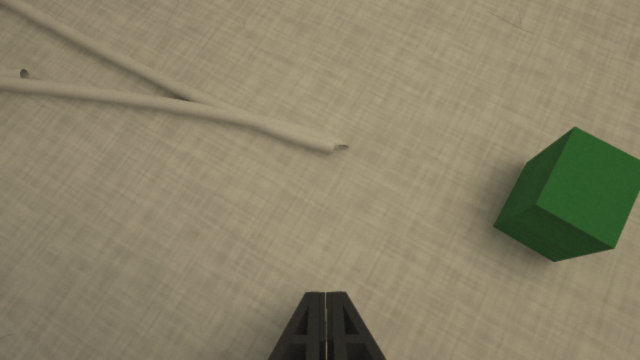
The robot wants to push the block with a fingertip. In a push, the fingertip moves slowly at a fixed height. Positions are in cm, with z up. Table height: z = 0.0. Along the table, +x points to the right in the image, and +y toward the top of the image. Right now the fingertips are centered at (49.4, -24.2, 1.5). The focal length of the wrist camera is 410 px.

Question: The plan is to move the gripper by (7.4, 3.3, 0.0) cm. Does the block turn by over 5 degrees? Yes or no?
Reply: Yes

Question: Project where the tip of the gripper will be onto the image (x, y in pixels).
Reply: (558, 199)
